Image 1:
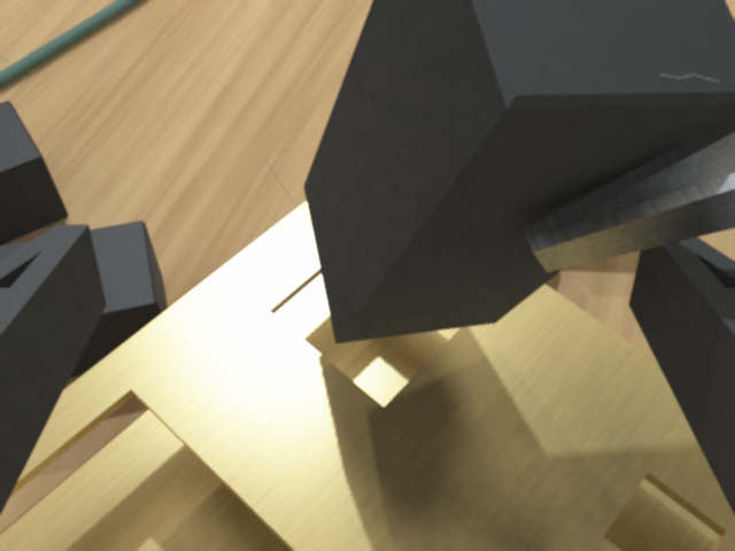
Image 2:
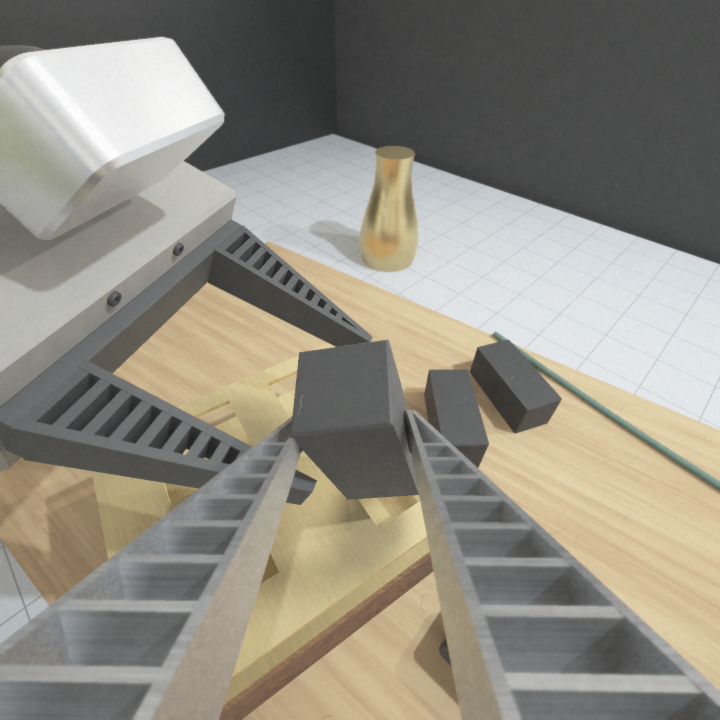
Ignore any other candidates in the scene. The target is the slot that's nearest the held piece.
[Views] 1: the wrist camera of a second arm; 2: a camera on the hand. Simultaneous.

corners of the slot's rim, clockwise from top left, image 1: [269, 310], [370, 225], [481, 306], [383, 406]
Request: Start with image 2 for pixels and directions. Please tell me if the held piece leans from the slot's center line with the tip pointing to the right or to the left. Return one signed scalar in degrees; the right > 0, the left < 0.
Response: +12
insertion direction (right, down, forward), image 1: [-0.05, 0.57, 0.82]
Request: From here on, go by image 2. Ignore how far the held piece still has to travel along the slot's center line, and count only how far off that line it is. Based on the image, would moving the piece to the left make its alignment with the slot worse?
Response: Yes
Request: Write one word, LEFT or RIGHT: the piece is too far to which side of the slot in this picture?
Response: LEFT
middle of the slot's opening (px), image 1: [376, 308]
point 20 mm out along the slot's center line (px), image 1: [383, 248]
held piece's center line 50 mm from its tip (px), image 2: [353, 408]
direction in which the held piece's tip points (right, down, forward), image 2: [0.22, 0.56, 0.80]
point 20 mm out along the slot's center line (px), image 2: [389, 460]
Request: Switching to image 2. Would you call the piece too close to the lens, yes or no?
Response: Yes
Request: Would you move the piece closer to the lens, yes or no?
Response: No
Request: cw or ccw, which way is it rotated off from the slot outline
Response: cw
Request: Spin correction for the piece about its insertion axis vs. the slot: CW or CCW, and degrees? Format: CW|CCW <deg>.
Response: CCW 34
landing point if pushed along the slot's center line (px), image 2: [379, 486]
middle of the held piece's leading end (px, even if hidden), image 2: [381, 462]
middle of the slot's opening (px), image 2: [386, 483]
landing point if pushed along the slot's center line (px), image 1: [389, 319]
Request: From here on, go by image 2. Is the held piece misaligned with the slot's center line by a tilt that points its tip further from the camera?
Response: yes
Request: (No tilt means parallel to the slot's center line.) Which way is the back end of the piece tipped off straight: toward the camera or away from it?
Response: The back end is tipped toward the camera.
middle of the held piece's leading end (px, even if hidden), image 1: [397, 256]
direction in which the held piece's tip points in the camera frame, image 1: [-0.26, 0.39, 0.88]
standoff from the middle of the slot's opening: 21.1 mm
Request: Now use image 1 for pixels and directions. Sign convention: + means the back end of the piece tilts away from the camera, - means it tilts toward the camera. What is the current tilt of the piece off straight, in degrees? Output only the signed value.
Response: -9
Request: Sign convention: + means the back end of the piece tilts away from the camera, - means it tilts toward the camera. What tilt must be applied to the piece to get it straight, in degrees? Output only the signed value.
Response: +9
